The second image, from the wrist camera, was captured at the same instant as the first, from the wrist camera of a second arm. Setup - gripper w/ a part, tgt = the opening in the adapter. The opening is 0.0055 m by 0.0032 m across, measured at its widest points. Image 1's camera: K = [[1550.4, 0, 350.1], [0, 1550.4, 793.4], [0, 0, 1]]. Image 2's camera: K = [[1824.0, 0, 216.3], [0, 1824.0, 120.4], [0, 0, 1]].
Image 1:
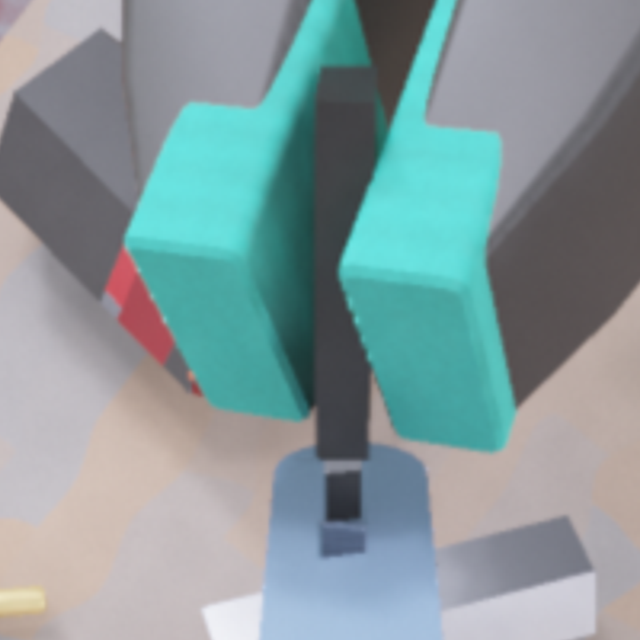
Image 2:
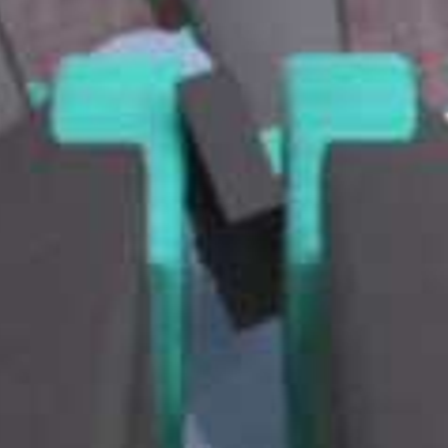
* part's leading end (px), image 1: [343, 509]
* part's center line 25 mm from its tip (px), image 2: [230, 169]
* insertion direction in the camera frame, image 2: [0.01, 0.39, 0.92]
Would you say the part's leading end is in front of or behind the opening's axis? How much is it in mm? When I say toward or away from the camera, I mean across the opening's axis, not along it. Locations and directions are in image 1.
behind, 3.4 mm
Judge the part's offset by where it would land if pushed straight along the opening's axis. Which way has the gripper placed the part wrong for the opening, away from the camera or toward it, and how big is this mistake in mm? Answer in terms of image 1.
Away from the camera, 3.4 mm.
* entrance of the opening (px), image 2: [219, 253]
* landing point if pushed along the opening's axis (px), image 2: [235, 293]
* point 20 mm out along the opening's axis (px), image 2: [216, 156]
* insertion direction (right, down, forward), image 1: [0.00, 0.80, 0.60]
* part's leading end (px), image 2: [235, 290]
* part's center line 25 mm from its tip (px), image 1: [346, 160]
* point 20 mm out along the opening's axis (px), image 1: [342, 265]
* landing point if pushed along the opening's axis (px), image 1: [343, 518]
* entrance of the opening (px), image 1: [343, 539]
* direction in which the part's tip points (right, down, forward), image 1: [-0.01, 0.80, 0.60]
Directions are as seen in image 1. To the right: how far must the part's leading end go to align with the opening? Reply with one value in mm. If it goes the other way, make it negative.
0.0
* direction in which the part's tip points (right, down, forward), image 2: [0.02, 0.39, 0.92]
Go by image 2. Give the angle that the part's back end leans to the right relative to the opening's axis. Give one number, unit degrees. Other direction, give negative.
-1
